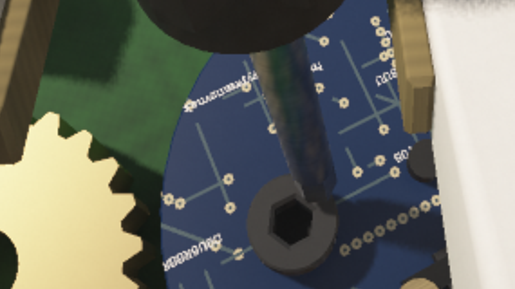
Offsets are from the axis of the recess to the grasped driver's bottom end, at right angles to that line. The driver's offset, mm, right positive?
3.6 mm

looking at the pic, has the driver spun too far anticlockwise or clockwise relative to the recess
clockwise

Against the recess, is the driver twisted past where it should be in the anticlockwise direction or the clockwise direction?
clockwise

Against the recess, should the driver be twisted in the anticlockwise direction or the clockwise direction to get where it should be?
anticlockwise

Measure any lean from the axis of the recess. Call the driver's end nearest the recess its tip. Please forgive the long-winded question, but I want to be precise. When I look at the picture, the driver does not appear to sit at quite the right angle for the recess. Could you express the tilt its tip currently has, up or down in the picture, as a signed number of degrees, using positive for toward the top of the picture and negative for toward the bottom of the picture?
-9.1°

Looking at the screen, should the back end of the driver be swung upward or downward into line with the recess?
downward

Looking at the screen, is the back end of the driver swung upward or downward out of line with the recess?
upward

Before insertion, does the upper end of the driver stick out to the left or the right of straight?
left

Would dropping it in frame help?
Yes
